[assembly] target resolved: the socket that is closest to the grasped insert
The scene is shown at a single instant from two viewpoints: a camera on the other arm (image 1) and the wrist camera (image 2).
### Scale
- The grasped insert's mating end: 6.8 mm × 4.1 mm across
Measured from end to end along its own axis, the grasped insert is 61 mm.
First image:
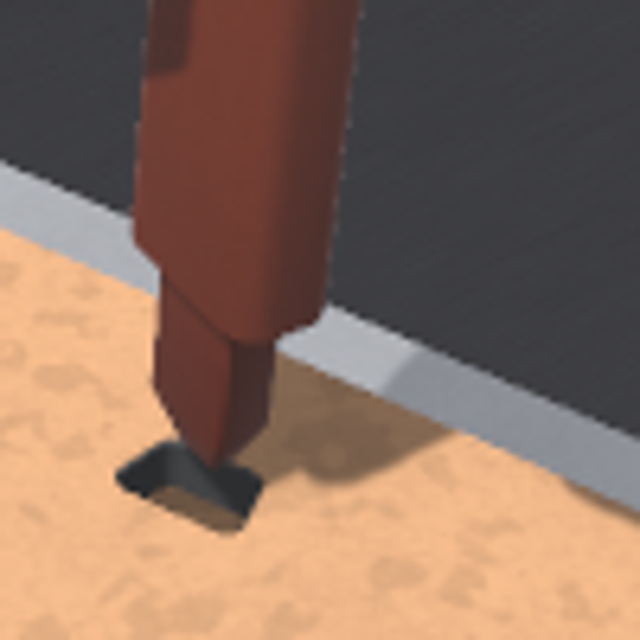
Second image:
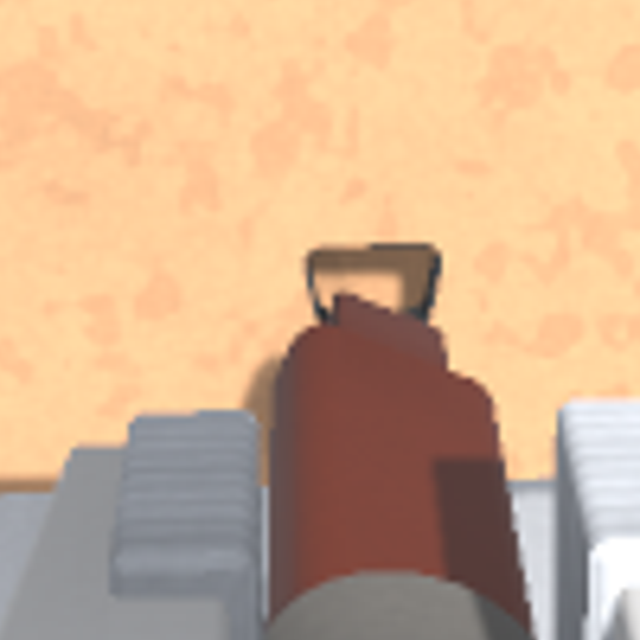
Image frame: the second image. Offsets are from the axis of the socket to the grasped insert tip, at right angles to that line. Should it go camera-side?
Yes.

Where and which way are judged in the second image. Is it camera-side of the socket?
No.

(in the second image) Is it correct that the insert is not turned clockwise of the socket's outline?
No

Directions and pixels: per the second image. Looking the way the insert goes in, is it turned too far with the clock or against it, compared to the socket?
With it
